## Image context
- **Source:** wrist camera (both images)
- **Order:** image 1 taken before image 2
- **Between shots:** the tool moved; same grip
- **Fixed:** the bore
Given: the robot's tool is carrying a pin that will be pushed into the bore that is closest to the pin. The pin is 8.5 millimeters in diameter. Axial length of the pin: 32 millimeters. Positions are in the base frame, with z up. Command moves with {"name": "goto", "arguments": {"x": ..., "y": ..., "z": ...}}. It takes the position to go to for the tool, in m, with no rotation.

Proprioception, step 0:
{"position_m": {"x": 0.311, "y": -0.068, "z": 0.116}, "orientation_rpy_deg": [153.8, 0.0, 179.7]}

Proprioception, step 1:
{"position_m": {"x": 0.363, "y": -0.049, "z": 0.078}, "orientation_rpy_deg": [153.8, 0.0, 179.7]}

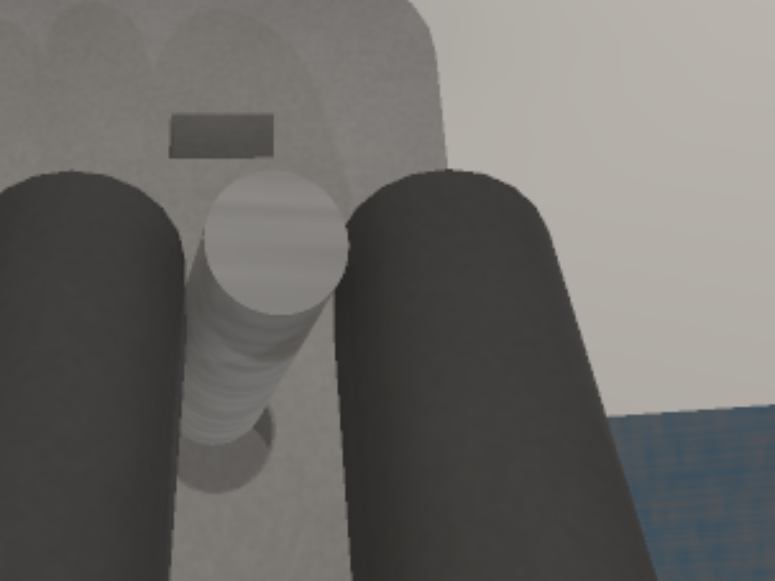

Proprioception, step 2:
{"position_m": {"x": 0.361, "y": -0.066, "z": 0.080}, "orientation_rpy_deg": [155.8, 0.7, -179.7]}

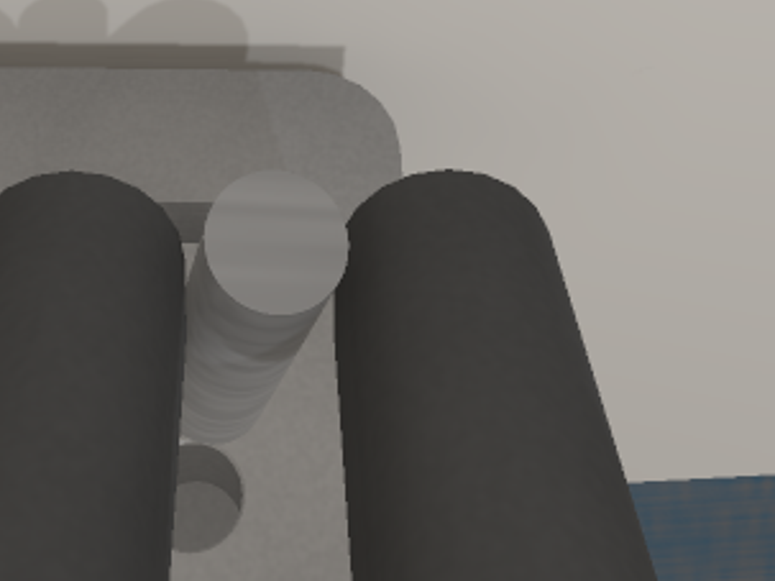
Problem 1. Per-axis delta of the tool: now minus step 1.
{"x": -0.002, "y": -0.017, "z": 0.002}
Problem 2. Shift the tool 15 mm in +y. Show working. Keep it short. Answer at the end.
Now at {"x": 0.361, "y": -0.066, "z": 0.080}
Move by {"x": 0.000, "y": 0.015, "z": 0.000}
x: 0.361 + 0.000 = 0.361
y: -0.066 + 0.015 = -0.051
z: 0.080 + 0.000 = 0.080
Answer: {"name": "goto", "arguments": {"x": 0.361, "y": -0.051, "z": 0.080}}
